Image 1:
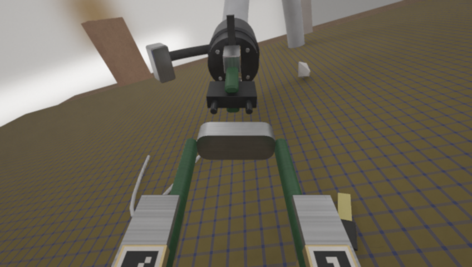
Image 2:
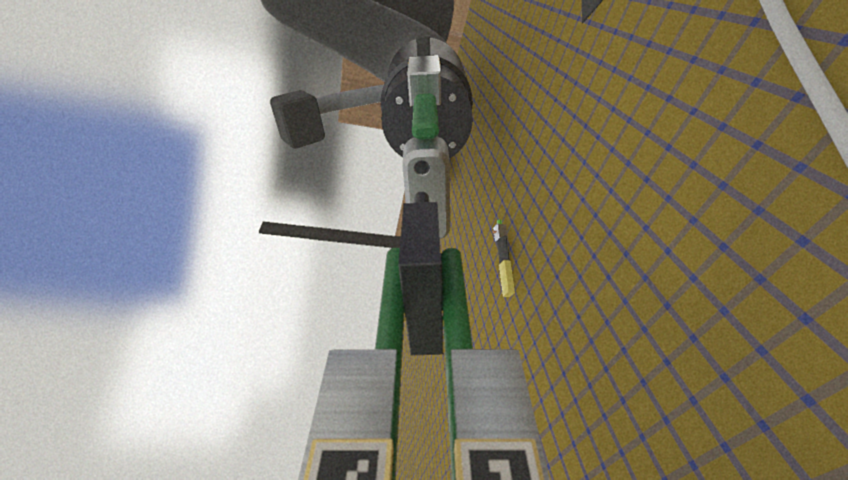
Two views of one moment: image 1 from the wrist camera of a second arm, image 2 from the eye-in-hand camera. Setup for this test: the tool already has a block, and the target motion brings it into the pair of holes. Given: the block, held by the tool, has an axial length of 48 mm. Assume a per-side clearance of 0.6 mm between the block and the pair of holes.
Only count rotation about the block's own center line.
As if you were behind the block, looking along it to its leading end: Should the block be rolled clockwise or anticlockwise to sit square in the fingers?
clockwise

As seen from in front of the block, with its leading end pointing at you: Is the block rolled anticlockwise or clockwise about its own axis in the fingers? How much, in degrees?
3° clockwise

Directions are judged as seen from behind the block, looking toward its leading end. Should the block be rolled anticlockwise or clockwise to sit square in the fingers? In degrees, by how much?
3° clockwise

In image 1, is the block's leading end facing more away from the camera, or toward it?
toward
